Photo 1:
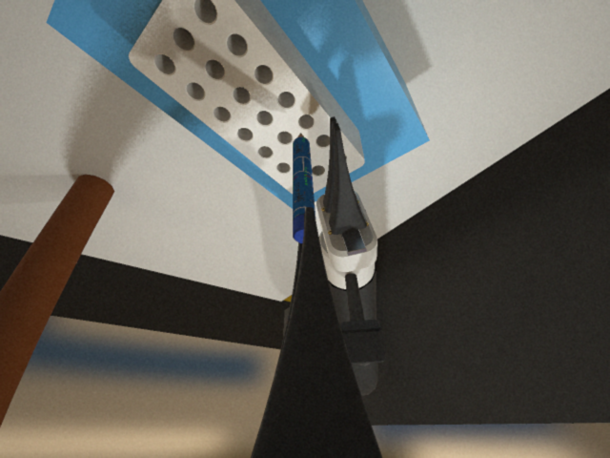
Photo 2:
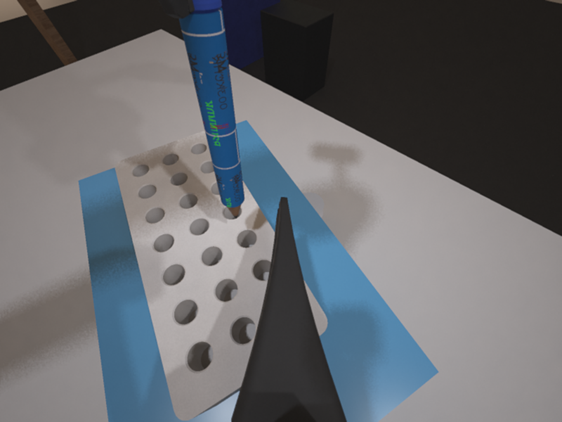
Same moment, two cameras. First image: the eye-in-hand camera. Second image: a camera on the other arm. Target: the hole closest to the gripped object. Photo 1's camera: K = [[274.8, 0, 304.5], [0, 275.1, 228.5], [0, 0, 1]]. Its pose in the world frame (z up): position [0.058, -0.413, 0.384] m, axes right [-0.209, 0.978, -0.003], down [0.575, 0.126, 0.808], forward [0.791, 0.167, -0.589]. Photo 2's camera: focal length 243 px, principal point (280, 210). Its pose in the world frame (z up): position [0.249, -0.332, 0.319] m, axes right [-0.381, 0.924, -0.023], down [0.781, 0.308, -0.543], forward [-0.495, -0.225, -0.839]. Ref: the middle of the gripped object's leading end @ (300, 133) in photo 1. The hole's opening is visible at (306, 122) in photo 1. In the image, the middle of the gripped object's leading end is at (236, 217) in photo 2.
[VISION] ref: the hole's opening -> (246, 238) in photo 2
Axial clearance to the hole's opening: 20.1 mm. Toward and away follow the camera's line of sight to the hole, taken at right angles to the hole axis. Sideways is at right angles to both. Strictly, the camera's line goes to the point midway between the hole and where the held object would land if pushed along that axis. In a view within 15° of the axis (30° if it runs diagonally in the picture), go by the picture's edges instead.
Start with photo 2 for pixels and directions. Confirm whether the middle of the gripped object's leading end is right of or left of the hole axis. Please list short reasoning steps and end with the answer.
Leading end at (236, 217), hole at (246, 238)
Gap along the axis ≈ 20.1 mm
Pushed straight in, it lands at (241, 233)
Its miss has a component of 3.5 px left
Scale that way ≈ 1.5 px/mm
Offset = 3.5 / 1.5 = 2.3 mm
So: left
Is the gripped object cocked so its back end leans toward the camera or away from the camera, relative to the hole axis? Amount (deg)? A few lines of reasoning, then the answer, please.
Leading end at (236, 217)
50 mm back along its center line: (224, 149)
If it were straight, that would be at (216, 158)
The difference has a component of 7.3 px away from the camera
At about 1.56 px/mm, that's 7.3 / 1.56 = 4.7 mm
Its back end leans asin(4.7 / 50) = 5° that way, so its leading end points toward the camera
So: away, 5°
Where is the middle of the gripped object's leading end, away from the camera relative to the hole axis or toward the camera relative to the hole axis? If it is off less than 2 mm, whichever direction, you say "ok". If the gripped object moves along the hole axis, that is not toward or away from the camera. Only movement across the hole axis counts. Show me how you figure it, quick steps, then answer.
Photo 2: leading end at (236, 217), hole at (246, 238)
Photo 1: leading end at (300, 133), hole at (306, 122)
Let g be the gap along the axis, d the offset away from photo 2's camera, and s the offset to the right in photo 2
s ≈ -2.3 mm
In photo 2 it looks 13.7 mm out along the axis: 0.47 g + 0.88 d + 0.01 s = 13.7
In photo 1 it looks 8.4 mm out along the axis: 0.54 g - 0.72 d - 0.43 s = 8.4
Solving: g = 20.2 mm, d = 4.8 mm
So: away
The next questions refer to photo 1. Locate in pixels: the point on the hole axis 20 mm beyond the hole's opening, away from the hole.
(306, 136)
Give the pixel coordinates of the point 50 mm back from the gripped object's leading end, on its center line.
(302, 169)
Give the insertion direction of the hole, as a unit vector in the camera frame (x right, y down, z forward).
[0.00, -0.81, 0.59]
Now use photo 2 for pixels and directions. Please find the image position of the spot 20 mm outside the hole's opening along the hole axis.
(242, 223)
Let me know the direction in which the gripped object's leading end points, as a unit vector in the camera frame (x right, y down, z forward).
[-0.03, 0.64, 0.77]
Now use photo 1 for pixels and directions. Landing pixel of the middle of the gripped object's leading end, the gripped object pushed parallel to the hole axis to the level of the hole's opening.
(301, 119)
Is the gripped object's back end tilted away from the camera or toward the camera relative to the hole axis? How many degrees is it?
toward, 7°
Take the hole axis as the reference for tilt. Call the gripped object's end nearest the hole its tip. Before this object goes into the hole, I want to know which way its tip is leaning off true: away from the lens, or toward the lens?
Away from the lens
